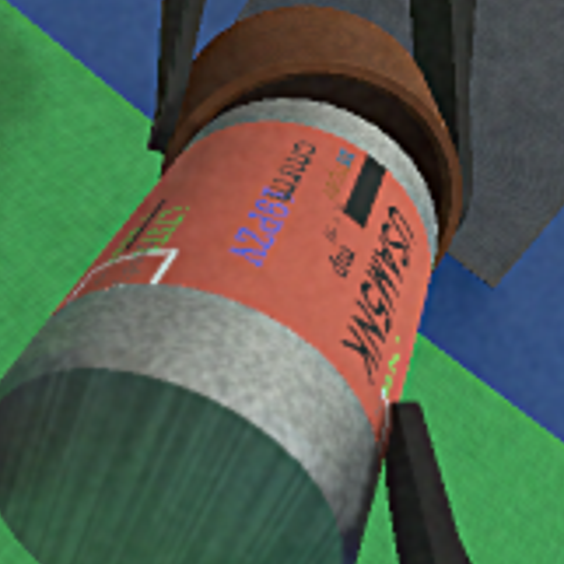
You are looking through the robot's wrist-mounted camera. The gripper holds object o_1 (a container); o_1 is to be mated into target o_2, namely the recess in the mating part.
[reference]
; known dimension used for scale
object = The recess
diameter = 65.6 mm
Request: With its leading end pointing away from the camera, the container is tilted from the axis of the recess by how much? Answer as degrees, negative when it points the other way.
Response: 2
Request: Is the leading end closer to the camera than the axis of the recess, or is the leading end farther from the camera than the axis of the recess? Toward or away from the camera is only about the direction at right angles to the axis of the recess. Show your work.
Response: Leading end at (302, 222), recess at (311, 205)
Gap along the axis ≈ 10.5 mm
Pushed straight in, it lands at (299, 201)
Its miss has a component of 5.3 px closer to the camera
Scale that way ≈ 3.6 px/mm
Offset = 5.3 / 3.6 = 1.5 mm
Final answer: closer
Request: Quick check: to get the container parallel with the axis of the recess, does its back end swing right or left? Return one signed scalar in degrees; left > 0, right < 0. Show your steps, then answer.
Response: Leading end at (302, 222)
50 mm back along its center line: (240, 346)
If it were straight, that would be at (315, 351)
The difference has a component of 74.9 px left
At about 5.23 px/mm, that's 74.9 / 5.23 = 14.3 mm
Its back end leans asin(14.3 / 50) = 17° that way, so its leading end points right
Final answer: -17
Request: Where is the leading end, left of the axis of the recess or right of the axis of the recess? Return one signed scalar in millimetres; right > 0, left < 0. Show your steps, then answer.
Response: Leading end at (302, 222), recess at (311, 205)
Gap along the axis ≈ 10.5 mm
Pushed straight in, it lands at (299, 201)
Its miss has a component of 11.2 px left
Scale that way ≈ 4.11 px/mm
Offset = 11.2 / 4.11 = 2.7 mm
Final answer: -2.7
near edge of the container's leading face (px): (289, 103)
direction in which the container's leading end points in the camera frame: [0.22, -0.37, 0.90]
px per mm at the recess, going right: 4.1
